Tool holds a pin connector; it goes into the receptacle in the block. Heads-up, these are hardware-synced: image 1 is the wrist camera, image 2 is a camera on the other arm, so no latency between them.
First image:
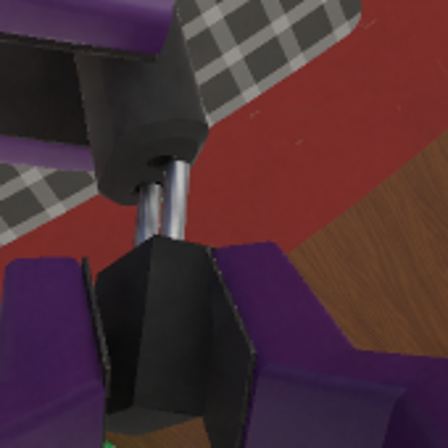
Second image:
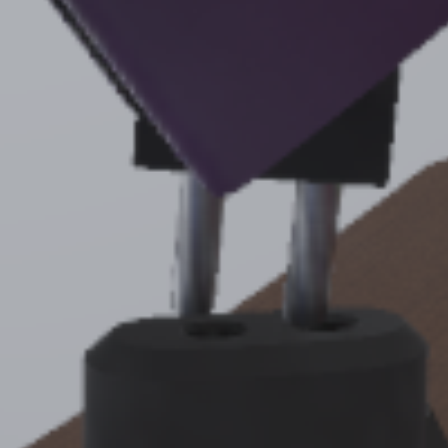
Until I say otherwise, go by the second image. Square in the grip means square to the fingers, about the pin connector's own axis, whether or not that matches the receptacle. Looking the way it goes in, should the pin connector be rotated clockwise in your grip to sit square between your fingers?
No

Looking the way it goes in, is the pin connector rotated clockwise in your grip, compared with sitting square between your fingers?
Yes

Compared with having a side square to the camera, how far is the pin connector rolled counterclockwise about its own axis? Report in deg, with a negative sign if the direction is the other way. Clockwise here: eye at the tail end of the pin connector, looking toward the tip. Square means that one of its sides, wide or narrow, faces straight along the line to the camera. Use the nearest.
-2

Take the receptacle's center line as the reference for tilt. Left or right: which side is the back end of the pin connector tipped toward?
Right

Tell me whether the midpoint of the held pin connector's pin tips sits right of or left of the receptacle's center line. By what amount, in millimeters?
1.6 mm left

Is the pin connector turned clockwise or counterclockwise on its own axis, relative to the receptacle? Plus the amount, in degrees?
14° clockwise

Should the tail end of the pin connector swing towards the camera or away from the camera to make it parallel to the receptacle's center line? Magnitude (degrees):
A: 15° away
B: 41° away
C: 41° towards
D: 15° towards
A

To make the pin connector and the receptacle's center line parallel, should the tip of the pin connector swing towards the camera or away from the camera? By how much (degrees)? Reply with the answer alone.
15° towards

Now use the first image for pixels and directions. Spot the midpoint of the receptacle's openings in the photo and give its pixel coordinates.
(153, 176)

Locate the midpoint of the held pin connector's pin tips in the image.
(164, 177)

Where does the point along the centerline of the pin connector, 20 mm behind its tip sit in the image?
(149, 313)

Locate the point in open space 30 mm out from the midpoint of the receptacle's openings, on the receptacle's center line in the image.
(194, 380)

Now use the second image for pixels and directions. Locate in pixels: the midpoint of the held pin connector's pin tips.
(248, 311)

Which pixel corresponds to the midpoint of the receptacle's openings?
(270, 326)

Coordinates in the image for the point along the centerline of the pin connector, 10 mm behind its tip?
(261, 187)

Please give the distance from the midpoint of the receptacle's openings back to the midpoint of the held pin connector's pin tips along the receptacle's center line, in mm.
0.9

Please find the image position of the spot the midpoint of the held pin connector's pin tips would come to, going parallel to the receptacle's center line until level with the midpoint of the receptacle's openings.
(248, 324)

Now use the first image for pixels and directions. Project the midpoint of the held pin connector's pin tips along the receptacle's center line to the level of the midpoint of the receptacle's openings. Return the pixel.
(162, 171)

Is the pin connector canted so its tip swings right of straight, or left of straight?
Right

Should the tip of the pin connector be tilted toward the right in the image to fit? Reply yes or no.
no
